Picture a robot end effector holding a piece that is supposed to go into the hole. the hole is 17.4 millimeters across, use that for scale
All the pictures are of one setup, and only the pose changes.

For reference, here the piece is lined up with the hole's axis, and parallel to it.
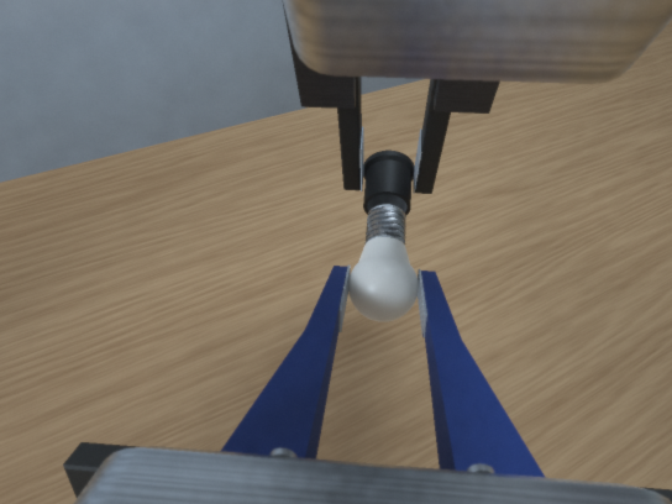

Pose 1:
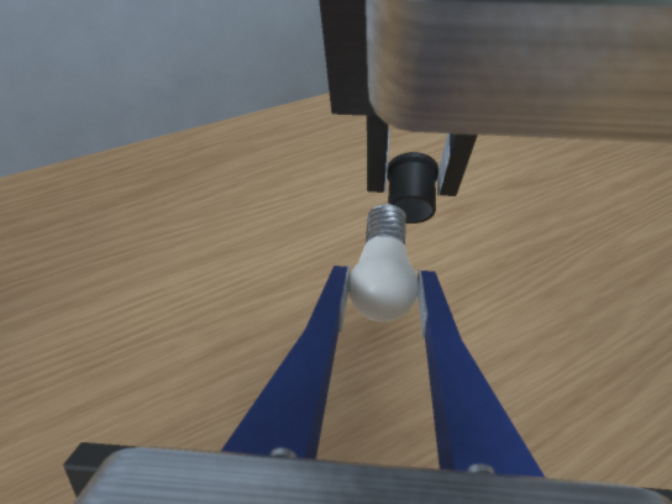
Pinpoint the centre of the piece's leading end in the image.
(386, 215)
